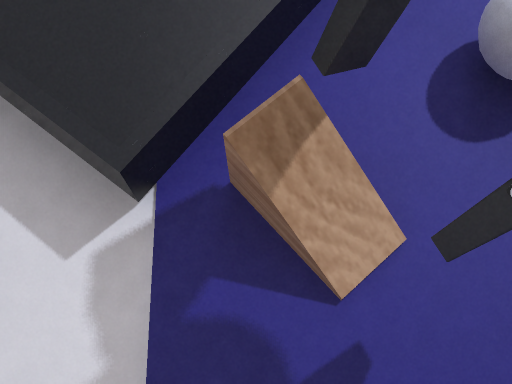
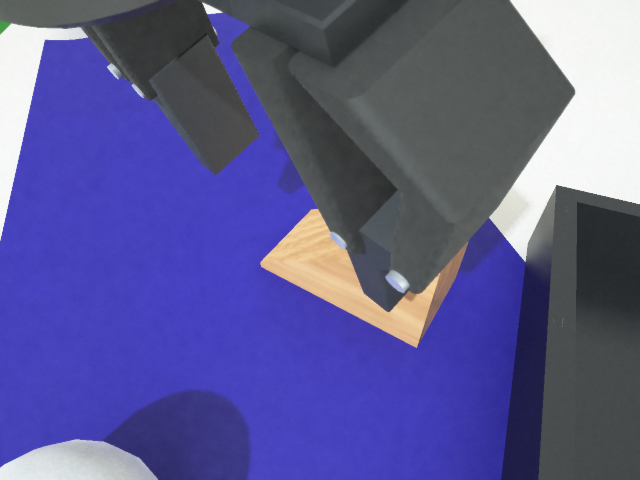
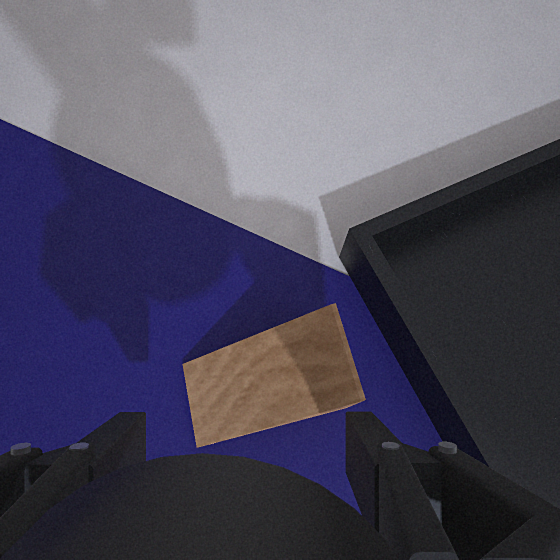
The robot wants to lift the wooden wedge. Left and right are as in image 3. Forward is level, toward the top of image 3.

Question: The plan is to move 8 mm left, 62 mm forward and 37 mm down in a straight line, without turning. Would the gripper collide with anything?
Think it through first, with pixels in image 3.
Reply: Path of the gripper's tip: [246, 443] to [238, 305]
Height above the table: 52 mm to 15 mm
After 12 mm, a finger hits the wooden wedge at [360, 401].
Answer: Yes.
